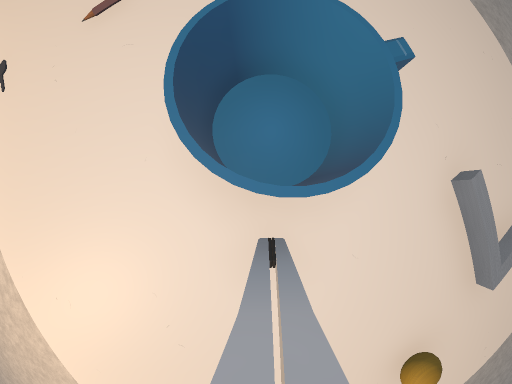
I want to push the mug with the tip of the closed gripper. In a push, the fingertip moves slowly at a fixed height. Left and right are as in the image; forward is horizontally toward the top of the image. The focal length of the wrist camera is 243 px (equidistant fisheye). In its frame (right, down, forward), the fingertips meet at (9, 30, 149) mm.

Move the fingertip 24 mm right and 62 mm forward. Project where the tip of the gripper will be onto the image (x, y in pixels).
(309, 142)

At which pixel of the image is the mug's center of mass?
(286, 109)

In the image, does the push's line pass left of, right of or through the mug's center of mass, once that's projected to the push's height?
Right of it

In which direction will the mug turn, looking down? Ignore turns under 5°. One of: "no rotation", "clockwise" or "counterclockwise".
counterclockwise
